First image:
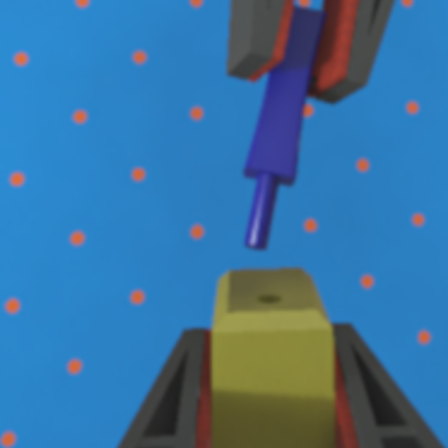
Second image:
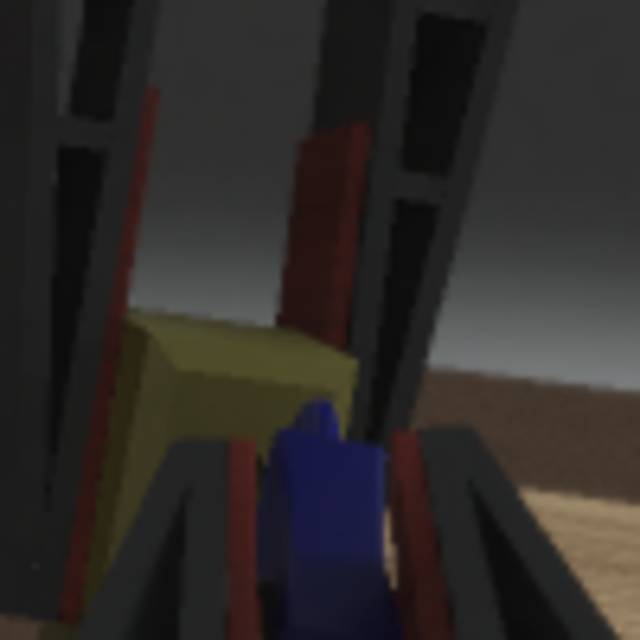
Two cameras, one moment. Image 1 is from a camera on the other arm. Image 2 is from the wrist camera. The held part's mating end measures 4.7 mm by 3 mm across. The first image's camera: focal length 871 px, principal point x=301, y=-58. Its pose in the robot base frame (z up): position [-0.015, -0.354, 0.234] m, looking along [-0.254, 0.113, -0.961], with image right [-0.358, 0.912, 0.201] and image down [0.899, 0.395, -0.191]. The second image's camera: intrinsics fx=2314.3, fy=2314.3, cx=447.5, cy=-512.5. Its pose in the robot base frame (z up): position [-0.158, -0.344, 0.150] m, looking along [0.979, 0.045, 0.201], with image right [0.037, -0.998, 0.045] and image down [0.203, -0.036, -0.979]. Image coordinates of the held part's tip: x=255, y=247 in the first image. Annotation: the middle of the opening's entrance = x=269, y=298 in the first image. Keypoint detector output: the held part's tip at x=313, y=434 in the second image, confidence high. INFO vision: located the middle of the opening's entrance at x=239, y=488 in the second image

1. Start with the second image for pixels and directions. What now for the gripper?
Tilt the held part's back end 15° right and 13° up in the image, pivoting on its leading end. Shift the held part 3 mm left and 4 mm down in the image. Then push it straight in.

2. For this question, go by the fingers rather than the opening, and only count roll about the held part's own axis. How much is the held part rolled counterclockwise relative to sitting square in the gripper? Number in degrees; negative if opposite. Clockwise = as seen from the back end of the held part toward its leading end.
-14
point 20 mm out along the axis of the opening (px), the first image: x=267, y=139
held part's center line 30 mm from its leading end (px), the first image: x=299, y=25
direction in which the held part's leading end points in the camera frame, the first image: [-0.18, 0.88, -0.43]
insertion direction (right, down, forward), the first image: [0.02, 0.98, -0.17]
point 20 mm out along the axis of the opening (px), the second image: x=335, y=562
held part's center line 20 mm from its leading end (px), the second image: x=324, y=593
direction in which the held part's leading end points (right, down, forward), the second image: [-0.09, -0.02, 1.00]
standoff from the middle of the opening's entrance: 7 mm
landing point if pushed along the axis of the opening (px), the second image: x=280, y=414
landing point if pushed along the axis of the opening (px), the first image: x=255, y=308

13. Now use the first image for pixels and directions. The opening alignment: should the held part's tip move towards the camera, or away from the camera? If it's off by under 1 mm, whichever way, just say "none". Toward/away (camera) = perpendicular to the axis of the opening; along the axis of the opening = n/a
away

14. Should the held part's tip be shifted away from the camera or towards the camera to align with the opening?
away
